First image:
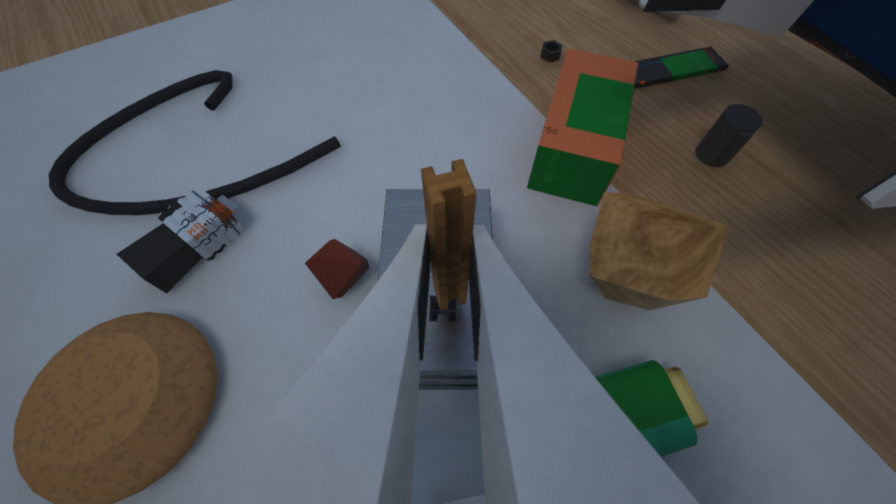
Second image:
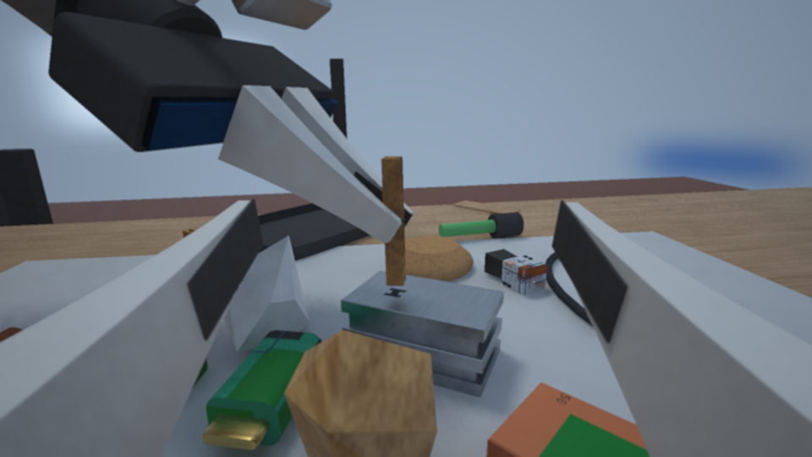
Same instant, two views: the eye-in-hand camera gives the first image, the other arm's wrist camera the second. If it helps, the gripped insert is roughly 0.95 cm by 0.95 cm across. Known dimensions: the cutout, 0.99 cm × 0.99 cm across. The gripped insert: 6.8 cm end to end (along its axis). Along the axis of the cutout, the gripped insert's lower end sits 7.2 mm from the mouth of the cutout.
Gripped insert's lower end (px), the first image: [449, 295]
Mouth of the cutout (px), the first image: [443, 308]
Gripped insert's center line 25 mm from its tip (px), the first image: [449, 265]
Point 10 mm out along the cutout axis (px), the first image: [442, 298]
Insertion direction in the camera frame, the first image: [0.00, 0.47, 0.88]
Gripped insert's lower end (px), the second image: [396, 282]
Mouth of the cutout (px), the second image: [395, 292]
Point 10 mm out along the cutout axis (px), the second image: [394, 275]
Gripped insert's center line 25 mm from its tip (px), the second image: [394, 238]
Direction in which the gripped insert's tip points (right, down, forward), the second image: [0.03, 0.96, 0.27]
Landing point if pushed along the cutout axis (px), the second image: [396, 294]
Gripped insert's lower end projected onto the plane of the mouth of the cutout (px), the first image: [449, 302]
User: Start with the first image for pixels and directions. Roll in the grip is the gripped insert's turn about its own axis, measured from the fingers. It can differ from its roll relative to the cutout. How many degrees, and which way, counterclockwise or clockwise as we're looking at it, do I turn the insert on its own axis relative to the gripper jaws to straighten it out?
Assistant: 17 degrees clockwise
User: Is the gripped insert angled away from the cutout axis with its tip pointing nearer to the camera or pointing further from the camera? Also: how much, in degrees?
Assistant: 1° further
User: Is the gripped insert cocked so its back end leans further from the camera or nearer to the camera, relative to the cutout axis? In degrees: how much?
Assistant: 1° nearer
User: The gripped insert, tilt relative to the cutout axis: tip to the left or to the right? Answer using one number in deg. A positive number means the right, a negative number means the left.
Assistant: 0
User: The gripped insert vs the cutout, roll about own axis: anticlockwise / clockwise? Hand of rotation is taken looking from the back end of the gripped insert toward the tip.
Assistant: Anticlockwise
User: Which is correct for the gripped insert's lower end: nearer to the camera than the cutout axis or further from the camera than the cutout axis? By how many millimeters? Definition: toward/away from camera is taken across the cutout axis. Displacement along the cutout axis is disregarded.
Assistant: 2 mm further
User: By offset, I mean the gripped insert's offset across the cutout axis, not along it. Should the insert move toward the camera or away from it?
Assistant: toward
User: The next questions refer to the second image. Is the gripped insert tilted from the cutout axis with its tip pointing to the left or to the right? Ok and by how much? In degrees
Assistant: 1° right
